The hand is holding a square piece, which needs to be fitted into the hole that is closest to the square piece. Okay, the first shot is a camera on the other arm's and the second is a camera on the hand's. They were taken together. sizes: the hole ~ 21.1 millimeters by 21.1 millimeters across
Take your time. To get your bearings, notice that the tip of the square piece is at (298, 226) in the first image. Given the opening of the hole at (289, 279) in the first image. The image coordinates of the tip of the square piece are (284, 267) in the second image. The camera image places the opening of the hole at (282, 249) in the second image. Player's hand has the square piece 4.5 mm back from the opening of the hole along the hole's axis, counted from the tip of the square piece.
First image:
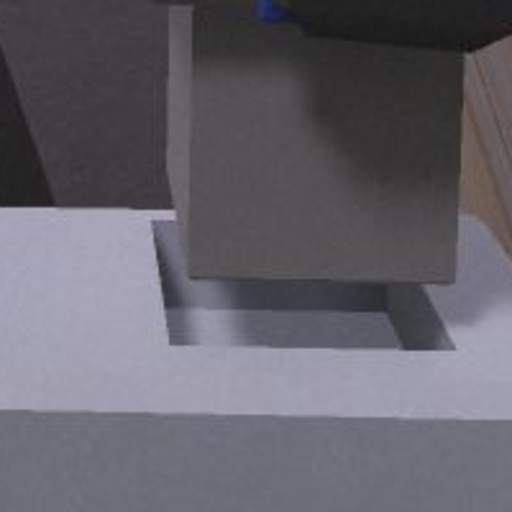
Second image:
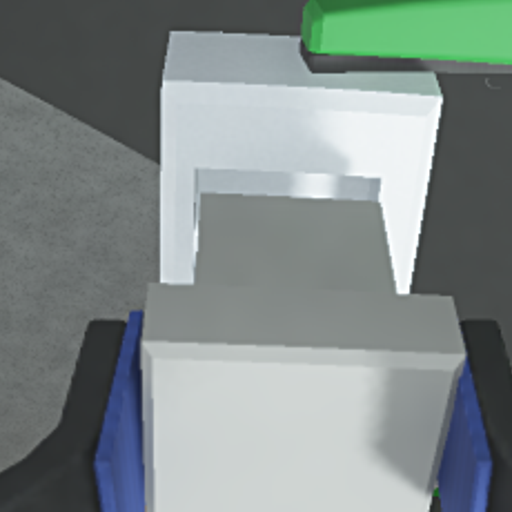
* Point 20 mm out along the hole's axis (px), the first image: (295, 38)
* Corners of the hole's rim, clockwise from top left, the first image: (150, 220), (389, 224), (457, 351), (169, 345)
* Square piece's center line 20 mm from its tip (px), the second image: (289, 383)
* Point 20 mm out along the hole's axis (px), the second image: (286, 358)
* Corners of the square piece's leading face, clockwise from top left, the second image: (205, 194), (376, 202), (356, 335), (200, 328)
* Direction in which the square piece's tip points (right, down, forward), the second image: [-0.03, -0.68, 0.74]
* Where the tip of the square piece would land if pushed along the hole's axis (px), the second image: (283, 245)
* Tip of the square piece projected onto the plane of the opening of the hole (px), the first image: (296, 280)
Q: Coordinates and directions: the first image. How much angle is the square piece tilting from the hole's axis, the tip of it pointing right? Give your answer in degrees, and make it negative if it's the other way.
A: 0
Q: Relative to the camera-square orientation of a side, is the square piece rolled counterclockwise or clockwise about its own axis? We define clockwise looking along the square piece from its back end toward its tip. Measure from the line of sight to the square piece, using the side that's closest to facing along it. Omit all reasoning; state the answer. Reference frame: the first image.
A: Counterclockwise
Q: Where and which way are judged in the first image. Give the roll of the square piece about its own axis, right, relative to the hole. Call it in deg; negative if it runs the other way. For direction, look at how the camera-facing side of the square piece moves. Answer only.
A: 0
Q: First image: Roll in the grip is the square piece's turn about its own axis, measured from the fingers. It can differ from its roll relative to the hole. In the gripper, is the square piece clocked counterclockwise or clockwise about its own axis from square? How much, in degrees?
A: 4° clockwise
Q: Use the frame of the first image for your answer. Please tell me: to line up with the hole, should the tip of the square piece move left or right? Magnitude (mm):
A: 0.6 mm left
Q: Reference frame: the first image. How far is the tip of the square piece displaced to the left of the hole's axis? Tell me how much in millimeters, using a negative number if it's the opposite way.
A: -0.6
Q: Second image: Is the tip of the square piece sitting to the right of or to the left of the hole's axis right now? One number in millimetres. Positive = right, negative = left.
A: 0.2
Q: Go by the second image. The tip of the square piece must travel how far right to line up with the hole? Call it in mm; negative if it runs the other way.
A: -0.2
